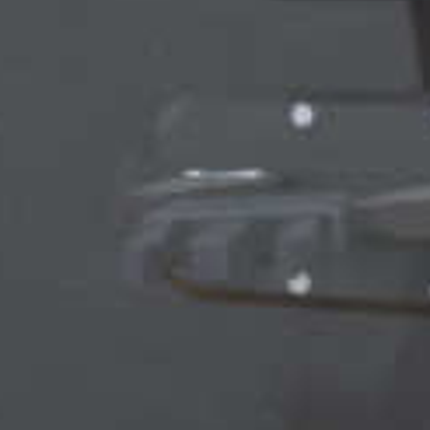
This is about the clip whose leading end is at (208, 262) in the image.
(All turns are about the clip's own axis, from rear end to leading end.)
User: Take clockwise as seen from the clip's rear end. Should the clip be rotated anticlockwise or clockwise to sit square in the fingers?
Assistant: anticlockwise
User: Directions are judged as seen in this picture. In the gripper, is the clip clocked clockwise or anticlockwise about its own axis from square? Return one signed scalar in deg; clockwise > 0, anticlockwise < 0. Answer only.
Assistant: -4
